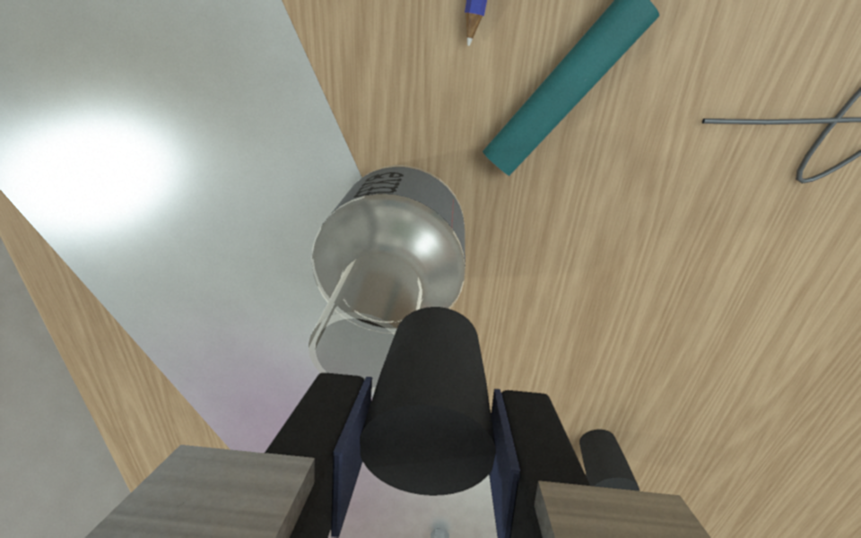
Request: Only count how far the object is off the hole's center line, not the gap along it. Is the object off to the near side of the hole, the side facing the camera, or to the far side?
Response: near
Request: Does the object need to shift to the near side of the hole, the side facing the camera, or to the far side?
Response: far
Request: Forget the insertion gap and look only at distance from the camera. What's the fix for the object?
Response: Move it away from the camera.
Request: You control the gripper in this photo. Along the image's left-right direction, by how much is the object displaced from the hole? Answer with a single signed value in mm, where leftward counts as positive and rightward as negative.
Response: -24.6 mm
